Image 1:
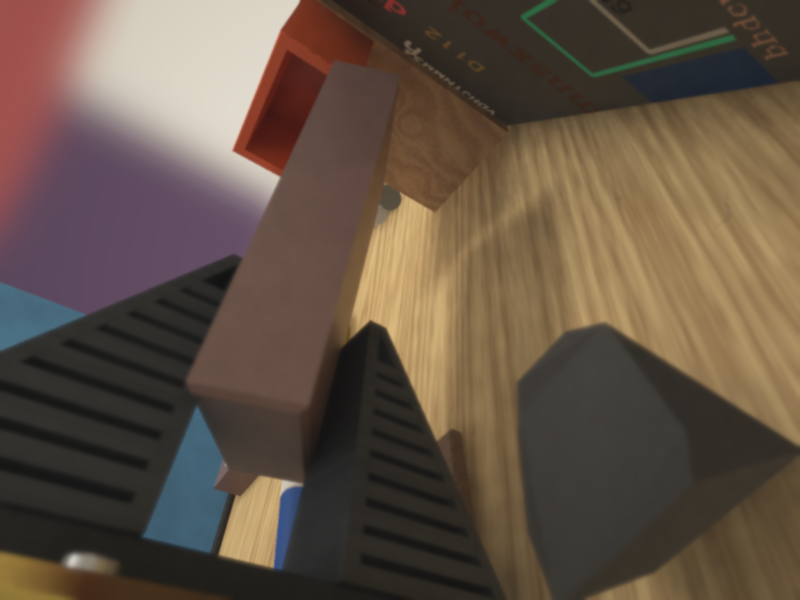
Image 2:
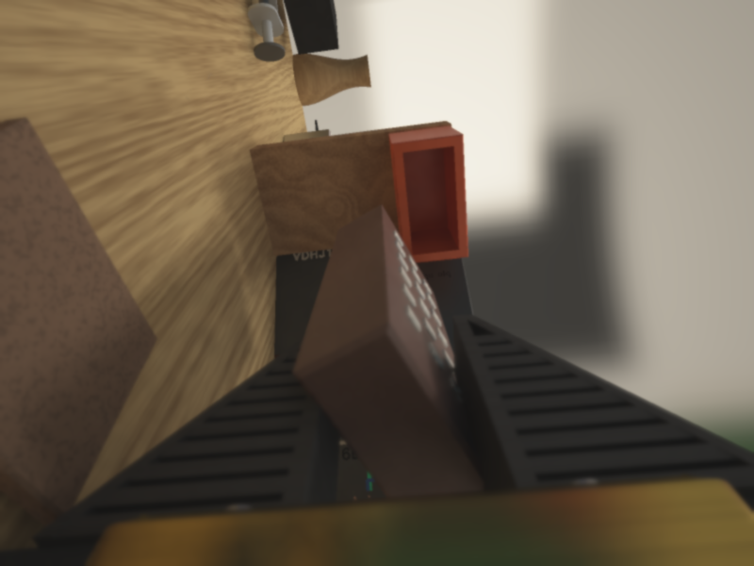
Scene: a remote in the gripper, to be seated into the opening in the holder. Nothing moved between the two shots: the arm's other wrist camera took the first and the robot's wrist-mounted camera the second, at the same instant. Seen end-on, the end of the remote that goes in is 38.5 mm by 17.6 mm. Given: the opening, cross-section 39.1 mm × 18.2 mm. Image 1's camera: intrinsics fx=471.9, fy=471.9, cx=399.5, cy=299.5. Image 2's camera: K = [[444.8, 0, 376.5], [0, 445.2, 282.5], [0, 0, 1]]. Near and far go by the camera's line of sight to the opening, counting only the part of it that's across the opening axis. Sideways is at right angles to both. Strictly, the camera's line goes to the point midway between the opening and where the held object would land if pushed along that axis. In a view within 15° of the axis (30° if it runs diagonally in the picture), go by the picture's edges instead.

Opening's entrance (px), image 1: (290, 119)
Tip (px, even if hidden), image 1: (362, 129)
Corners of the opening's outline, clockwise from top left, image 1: (286, 49), (343, 86), (293, 176), (244, 149)
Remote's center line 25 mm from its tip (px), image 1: (344, 183)
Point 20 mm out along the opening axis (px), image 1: (273, 154)
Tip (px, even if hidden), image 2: (387, 260)
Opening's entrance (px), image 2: (432, 203)
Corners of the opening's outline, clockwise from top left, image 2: (402, 152), (454, 145), (459, 249), (412, 255)
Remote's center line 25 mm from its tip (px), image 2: (389, 285)
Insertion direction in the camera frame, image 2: [-0.01, -0.41, 0.91]
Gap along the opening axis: 10.1 mm
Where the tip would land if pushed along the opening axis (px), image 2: (386, 251)
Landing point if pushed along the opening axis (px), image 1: (367, 112)
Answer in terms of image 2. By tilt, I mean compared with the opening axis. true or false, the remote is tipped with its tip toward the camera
false
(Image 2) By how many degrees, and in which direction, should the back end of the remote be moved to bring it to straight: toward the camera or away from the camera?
4°, away from the camera
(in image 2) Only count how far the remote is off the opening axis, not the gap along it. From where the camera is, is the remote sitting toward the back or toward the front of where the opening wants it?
back
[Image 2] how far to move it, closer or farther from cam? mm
closer, 13.8 mm
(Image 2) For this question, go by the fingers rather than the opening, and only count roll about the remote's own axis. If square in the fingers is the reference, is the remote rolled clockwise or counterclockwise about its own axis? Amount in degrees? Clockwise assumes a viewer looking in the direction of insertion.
25° counterclockwise
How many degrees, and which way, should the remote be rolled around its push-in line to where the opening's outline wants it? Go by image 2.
23° clockwise.
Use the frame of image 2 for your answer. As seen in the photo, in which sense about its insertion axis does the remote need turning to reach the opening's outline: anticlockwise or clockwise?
clockwise
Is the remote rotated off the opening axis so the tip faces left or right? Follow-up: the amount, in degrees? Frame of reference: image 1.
1° right
